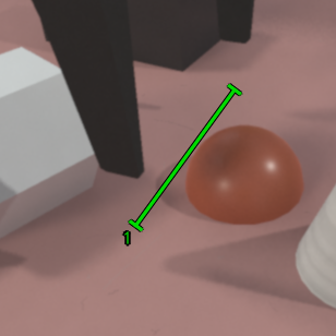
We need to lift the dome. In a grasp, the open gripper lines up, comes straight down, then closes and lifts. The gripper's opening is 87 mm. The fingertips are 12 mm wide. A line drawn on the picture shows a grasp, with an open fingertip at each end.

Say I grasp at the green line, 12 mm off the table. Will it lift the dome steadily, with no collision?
No.
